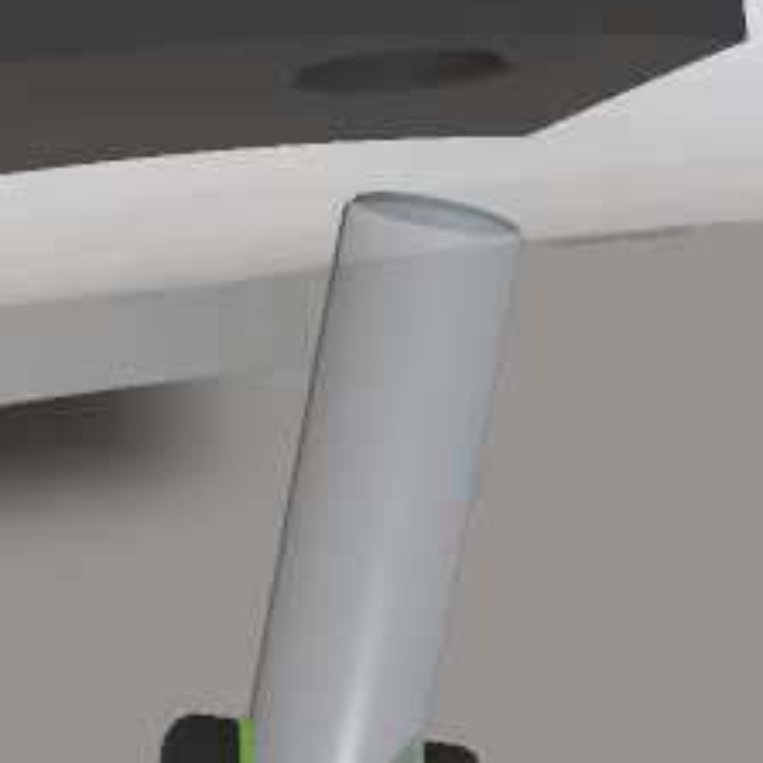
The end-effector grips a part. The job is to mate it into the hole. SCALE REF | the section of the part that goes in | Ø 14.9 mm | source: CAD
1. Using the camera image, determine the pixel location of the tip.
[436, 214]

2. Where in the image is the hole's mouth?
[400, 72]

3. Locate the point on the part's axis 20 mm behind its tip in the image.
[390, 451]

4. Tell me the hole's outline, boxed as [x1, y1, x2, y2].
[293, 50, 507, 92]

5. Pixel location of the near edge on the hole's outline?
[397, 52]

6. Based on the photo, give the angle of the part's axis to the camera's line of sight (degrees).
79

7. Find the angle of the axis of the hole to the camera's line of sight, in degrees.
79

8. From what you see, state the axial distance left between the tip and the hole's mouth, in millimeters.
11.4

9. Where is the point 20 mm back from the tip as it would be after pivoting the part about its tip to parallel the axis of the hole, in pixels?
[455, 455]

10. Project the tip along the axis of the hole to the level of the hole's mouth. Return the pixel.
[423, 79]

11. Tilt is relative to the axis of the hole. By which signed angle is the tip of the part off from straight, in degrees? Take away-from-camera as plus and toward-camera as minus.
+6°

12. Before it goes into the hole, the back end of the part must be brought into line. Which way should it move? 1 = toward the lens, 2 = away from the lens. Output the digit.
2

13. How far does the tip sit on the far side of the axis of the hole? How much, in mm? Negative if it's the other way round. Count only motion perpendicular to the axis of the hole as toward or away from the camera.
3.7

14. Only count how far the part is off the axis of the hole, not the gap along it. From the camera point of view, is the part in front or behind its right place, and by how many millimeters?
Behind, 3.7 mm

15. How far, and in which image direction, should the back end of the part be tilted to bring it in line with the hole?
15° to the right

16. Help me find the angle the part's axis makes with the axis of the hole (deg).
16
